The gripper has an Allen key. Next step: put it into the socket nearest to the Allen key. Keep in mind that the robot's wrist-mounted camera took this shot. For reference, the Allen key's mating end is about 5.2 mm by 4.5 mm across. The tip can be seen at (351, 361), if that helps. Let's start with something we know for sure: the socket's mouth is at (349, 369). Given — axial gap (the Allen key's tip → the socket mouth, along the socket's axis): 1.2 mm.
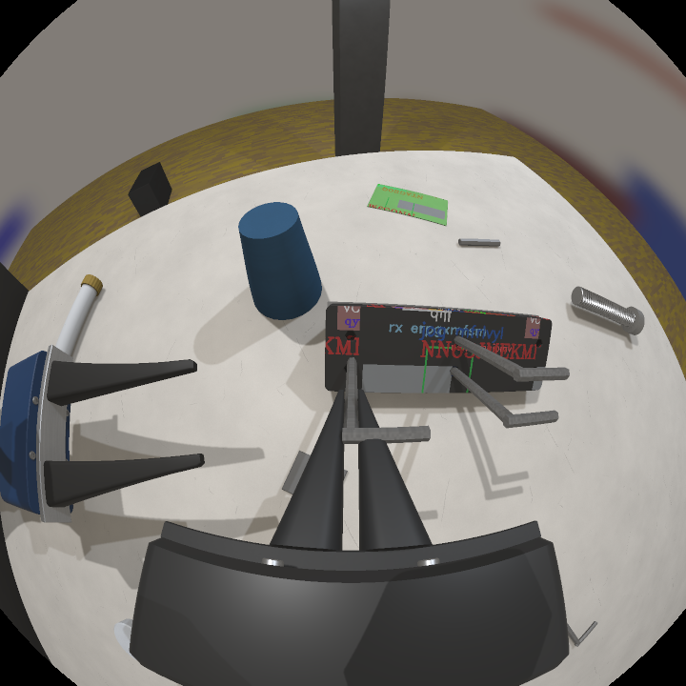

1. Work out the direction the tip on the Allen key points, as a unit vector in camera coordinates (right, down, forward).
[0.04, -0.27, 0.96]
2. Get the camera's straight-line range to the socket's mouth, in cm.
15.5 cm
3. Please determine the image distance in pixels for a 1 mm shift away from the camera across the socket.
1.7
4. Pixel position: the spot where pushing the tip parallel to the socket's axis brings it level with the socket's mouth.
(351, 360)
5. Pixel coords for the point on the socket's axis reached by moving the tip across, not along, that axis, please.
(349, 369)
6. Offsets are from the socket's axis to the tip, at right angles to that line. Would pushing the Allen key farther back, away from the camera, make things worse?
No
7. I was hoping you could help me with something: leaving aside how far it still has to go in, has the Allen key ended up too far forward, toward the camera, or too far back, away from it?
forward
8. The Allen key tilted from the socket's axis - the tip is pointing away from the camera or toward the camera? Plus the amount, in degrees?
3.9 deg toward
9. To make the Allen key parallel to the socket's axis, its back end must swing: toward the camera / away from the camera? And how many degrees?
3.9 deg toward
